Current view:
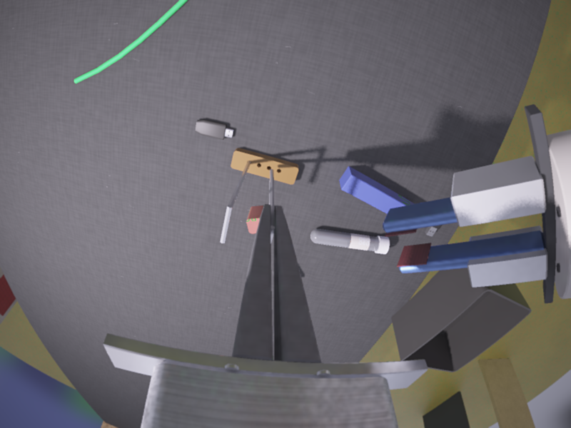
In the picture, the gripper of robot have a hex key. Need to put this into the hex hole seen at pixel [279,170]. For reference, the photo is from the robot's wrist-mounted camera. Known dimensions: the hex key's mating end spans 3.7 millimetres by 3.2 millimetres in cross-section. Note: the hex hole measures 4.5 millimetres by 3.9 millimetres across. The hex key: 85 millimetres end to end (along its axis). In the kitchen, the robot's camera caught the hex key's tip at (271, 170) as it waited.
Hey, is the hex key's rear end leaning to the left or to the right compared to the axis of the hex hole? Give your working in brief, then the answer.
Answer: Tip at (271, 170)
50 mm back along its center line: (271, 201)
If it were straight, that would be at (264, 199)
The difference has a component of 7.2 px to the right
At about 1.39 px/mm, that's 7.2 / 1.39 = 5.2 mm
Its rear end leans asin(5.2 / 50) = 6° that way, so its tip points to the left
Answer: Right

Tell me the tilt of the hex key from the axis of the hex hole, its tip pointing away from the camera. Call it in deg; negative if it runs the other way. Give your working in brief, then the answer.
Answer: If it were straight, the hex key would be seen about 25° from end-on
It's seen about 26° from end-on
Its rear end leans 26 - 25 = 1° further from the camera, so its tip points nearer to the camera
Answer: -1

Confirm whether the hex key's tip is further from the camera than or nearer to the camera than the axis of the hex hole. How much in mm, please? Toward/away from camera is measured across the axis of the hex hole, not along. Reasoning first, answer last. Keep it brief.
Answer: Tip at (271, 170), hex hole at (279, 170)
Gap along the axis ≈ 8.1 mm
Pushed straight in, it lands at (272, 166)
Its miss has a component of 2.6 px nearer to the camera
Scale that way ≈ 1.02 px/mm
Offset = 2.6 / 1.02 = 2.5 mm
Answer: Nearer, 2.5 mm

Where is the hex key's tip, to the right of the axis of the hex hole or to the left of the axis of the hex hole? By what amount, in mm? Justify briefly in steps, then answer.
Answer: Tip at (271, 170), hex hole at (279, 170)
Gap along the axis ≈ 8.1 mm
Pushed straight in, it lands at (272, 166)
Its miss has a component of 7.0 px to the left
Scale that way ≈ 1.12 px/mm
Offset = 7.0 / 1.12 = 6.2 mm
Answer: Left, 6.2 mm

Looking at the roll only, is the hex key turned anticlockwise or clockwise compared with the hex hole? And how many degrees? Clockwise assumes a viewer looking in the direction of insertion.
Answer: Hard to tell from this view: somewhere between 44° clockwise and 18° anticlockwise. A closer look or another angle would help.
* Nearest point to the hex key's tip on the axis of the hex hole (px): (278, 174)
